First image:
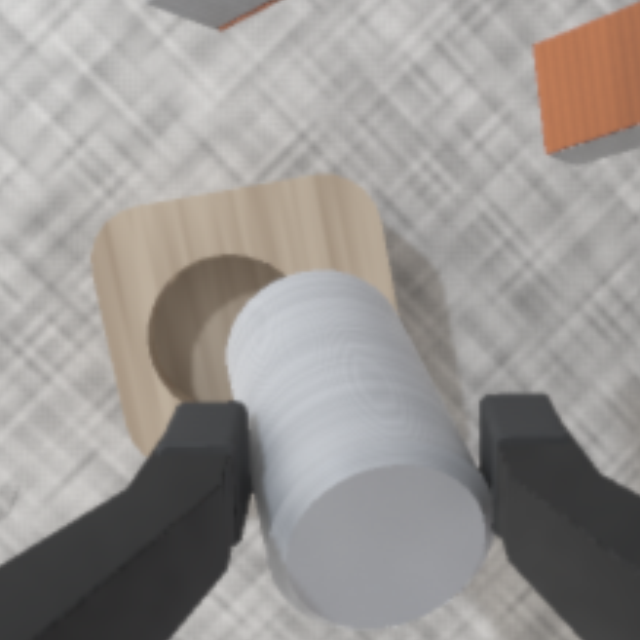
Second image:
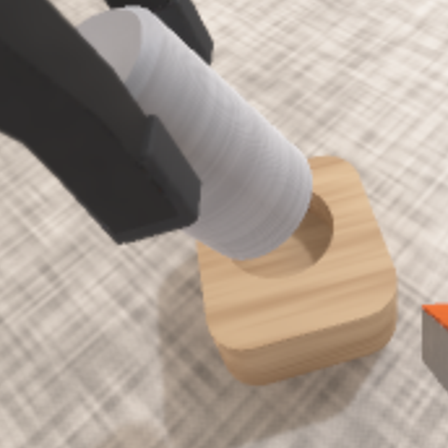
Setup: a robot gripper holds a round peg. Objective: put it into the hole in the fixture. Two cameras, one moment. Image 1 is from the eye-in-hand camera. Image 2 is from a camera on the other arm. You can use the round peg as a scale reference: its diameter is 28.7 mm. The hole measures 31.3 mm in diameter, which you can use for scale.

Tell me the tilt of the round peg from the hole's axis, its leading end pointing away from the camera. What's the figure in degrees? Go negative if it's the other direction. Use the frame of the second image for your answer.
4
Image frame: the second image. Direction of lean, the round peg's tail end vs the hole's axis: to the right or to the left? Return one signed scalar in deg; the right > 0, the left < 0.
-25
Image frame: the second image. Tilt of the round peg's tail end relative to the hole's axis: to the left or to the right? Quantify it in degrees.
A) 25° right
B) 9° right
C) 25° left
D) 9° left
C
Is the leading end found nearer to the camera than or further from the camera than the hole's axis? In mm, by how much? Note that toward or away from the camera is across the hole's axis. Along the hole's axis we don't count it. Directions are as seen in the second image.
nearer, 14 mm
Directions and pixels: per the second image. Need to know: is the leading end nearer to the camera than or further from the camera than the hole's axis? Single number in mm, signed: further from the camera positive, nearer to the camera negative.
-14
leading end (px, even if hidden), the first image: [314, 347]
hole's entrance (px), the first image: [231, 337]
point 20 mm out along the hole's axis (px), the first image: [226, 343]
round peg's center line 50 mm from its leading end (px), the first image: [380, 530]
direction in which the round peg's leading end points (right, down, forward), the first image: [-0.24, -0.50, 0.83]
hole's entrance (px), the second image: [278, 228]
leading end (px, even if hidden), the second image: [261, 201]
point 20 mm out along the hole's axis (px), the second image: [268, 185]
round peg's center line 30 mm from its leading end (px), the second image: [177, 139]
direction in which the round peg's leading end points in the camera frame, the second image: [0.46, 0.50, 0.74]
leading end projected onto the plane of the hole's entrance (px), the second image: [279, 275]
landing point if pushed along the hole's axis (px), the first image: [309, 336]
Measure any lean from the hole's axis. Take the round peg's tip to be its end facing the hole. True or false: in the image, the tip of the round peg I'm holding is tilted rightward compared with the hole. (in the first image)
False
